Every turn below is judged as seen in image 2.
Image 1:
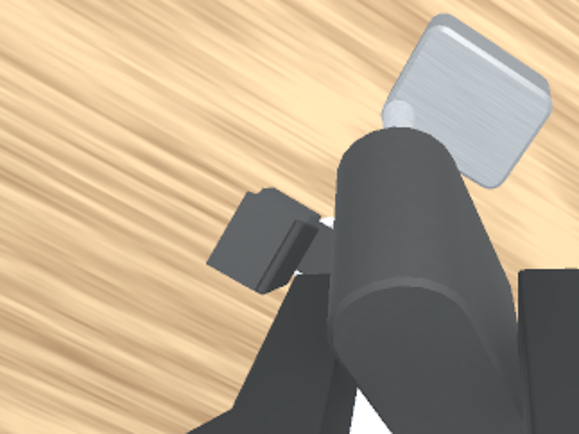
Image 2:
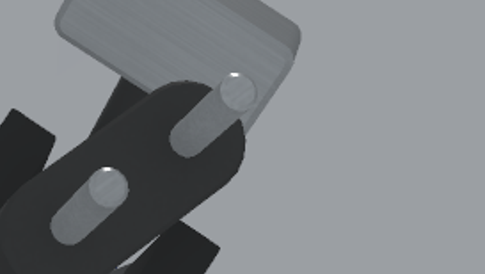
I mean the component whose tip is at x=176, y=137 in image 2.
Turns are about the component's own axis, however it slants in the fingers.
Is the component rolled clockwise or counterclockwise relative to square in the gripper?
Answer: Clockwise
